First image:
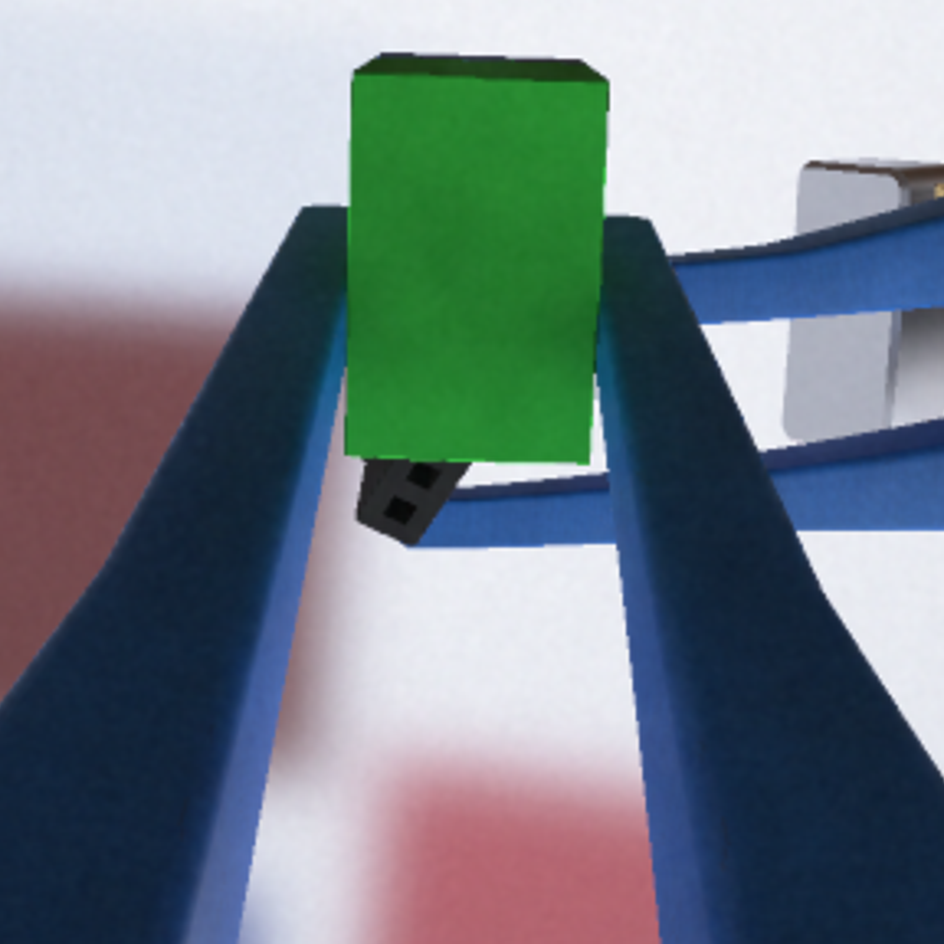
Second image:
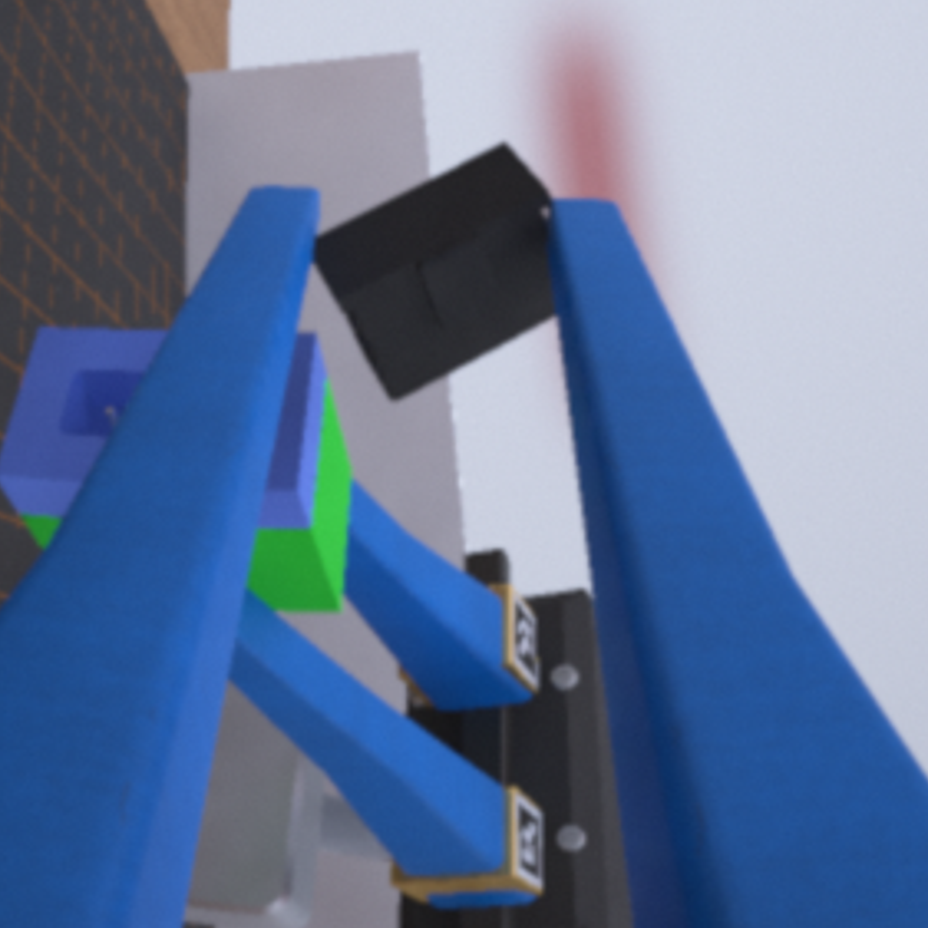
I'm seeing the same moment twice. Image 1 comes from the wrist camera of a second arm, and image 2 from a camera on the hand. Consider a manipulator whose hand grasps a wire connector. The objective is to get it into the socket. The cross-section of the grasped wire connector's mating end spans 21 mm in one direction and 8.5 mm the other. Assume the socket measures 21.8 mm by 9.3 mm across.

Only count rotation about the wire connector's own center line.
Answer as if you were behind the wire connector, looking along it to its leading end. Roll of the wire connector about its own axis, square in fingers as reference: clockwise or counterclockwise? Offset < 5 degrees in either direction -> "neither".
Counterclockwise
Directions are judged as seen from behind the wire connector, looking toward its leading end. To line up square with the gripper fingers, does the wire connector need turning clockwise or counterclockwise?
Clockwise
